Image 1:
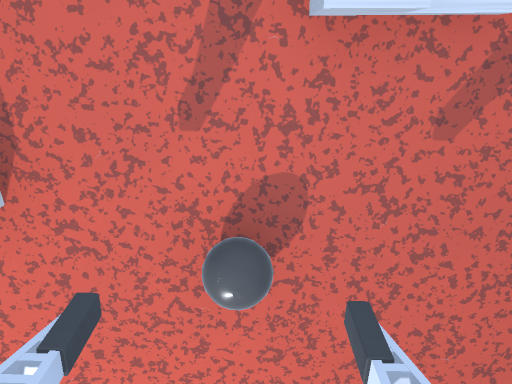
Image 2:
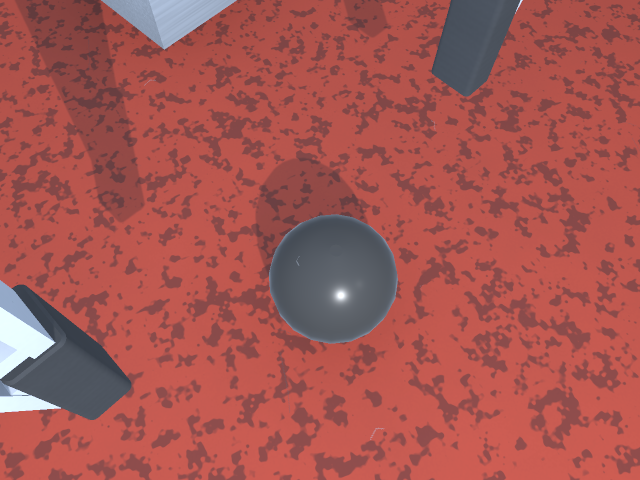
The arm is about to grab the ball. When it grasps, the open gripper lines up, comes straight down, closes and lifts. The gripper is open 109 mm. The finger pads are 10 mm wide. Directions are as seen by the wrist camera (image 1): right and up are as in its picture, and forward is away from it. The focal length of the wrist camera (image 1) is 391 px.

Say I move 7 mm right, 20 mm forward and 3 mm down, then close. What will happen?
The fingers miss it, and close on air.

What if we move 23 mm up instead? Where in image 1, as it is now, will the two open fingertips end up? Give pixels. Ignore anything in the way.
(100, 253) and (344, 261)

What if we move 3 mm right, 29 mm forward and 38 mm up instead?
(128, 215) and (338, 222)

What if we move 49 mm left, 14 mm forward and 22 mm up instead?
(10, 251) and (237, 258)
